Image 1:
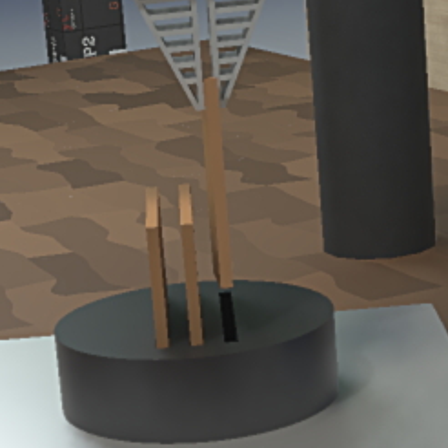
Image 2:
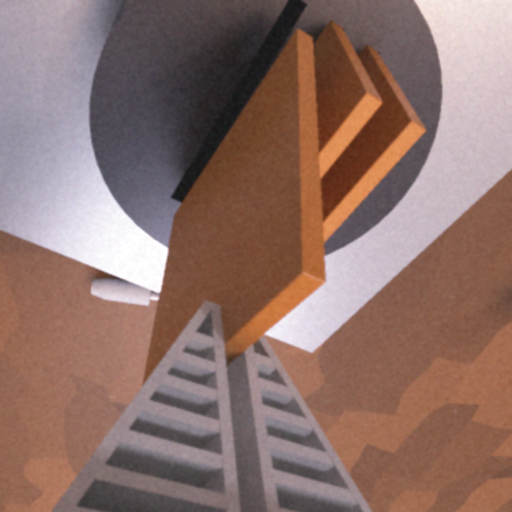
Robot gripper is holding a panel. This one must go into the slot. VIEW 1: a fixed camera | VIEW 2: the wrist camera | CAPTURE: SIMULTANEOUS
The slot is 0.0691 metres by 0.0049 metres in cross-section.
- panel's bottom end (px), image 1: (222, 280)
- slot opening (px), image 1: (227, 315)
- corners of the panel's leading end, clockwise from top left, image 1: (213, 273), (224, 272), (232, 287), (220, 288)
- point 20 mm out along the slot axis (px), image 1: (223, 263)
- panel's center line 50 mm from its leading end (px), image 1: (212, 145)
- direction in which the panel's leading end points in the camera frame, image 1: [0.09, 0.99, 0.12]
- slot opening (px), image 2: (229, 113)
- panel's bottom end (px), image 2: (231, 140)
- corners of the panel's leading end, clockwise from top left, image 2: (297, 27), (312, 37), (185, 219), (174, 214)
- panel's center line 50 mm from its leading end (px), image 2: (217, 278)
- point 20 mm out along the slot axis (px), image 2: (232, 147)
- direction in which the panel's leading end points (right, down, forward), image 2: [0.09, -0.80, 0.60]
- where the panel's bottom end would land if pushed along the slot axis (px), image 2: (230, 118)
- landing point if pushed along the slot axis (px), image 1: (225, 315)
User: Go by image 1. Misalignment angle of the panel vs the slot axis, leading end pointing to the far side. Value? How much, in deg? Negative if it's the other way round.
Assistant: -10
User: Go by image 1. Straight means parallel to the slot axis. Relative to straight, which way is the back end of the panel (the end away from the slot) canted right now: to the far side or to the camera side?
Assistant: Far side
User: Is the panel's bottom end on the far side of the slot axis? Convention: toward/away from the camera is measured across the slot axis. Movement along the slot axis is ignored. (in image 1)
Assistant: yes
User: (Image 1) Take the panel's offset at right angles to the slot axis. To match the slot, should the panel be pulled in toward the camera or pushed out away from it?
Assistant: Pulled in
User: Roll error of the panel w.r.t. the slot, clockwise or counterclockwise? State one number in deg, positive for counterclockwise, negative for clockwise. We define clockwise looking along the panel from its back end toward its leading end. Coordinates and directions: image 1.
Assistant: +1
